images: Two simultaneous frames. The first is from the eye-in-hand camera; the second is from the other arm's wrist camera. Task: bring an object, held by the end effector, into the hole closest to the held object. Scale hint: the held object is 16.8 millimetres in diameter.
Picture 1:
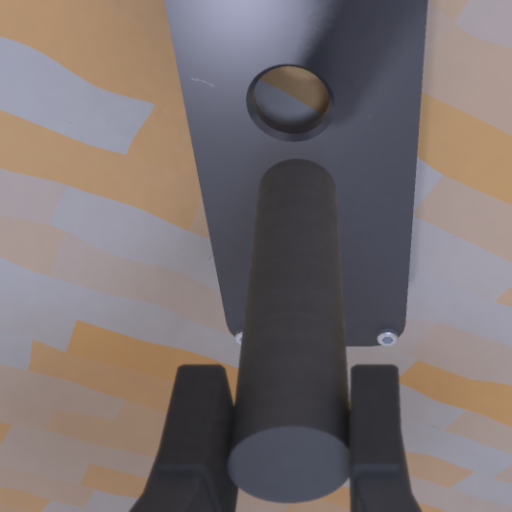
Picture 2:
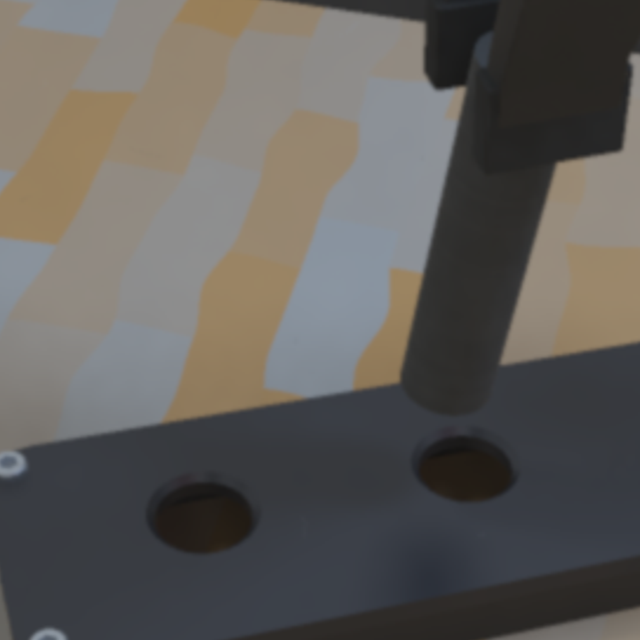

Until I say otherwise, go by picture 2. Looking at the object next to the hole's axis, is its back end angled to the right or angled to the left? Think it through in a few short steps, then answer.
Leading end at (446, 382)
30 mm back along its center line: (479, 254)
If it were straight, that would be at (458, 249)
The difference has a component of 21.0 px to the right
At about 5.99 px/mm, that's 21.0 / 5.99 = 3.5 mm
Its back end leans asin(3.5 / 30) = 7° that way, so its leading end points to the left
=> Right
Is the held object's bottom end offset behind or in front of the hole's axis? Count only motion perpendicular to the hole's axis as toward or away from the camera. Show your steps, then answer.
Picture 2: leading end at (446, 382), hole at (465, 463)
Picture 1: leading end at (297, 192), hole at (290, 104)
Let g be the gap along the axis, d the offset away from picture 2's camera, and s the offset to the right in picture 2
s ≈ -5.1 mm
In picture 2 it looks 14.0 mm out along the axis: 0.71 g + 0.7 d + 0.01 s = 14.0
In picture 1 it looks 4.2 mm across the axis (right is positive): -0.98 d + 0.2 s = 4.2
Solving: g = 25.0 mm, d = -5.3 mm
=> In front
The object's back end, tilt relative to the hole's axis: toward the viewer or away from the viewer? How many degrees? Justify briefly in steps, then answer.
If it were straight, the object would be seen about 48° from end-on
It's seen about 47° from end-on
Its back end leans 48 - 47 = 1° toward the viewer, so its leading end points away from the viewer
=> Toward, 1°
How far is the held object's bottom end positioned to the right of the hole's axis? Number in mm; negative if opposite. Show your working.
Leading end at (446, 382), hole at (465, 463)
Gap along the axis ≈ 24.8 mm
Pushed straight in, it lands at (436, 480)
Its miss has a component of 27.1 px to the left
Scale that way ≈ 5.27 px/mm
Offset = 27.1 / 5.27 = 5.1 mm
=> -5.1
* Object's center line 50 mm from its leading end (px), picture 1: (293, 364)
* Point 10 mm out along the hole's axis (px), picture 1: (287, 127)
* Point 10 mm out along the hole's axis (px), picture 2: (470, 425)
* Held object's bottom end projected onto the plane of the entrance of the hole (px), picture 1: (304, 129)
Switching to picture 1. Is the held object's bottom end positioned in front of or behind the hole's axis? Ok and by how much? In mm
Behind, 6.2 mm
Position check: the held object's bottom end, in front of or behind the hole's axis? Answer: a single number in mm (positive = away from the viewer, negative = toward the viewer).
6.2
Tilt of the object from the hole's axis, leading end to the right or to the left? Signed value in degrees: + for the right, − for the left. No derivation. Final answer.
-3
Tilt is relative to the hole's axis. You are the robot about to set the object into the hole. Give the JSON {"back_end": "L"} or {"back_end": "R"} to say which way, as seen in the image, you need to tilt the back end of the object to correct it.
{"back_end": "L"}
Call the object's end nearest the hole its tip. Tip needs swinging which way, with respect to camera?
Toward the camera.
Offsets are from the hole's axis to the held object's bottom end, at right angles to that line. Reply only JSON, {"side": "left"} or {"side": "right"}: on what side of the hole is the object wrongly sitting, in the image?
{"side": "right"}
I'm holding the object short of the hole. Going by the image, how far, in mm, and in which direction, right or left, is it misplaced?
4.0 mm, right
